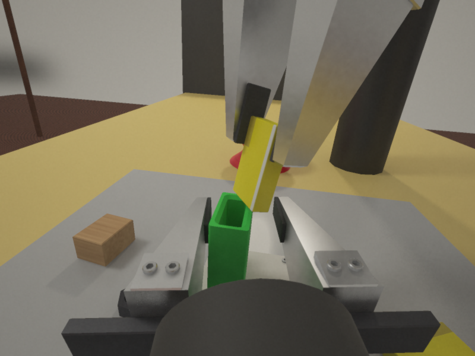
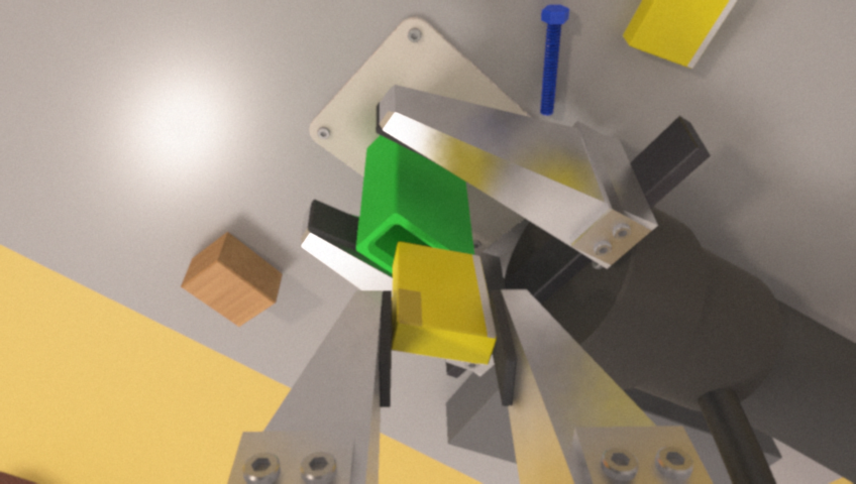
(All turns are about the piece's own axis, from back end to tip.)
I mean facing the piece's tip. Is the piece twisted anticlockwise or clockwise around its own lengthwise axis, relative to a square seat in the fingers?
anticlockwise

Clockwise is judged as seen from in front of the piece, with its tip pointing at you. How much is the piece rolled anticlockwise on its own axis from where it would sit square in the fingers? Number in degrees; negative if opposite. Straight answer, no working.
12

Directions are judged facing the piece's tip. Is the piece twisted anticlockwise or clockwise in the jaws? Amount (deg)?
anticlockwise, 12°

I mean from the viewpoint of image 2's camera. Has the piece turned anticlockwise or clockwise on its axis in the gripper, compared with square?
clockwise
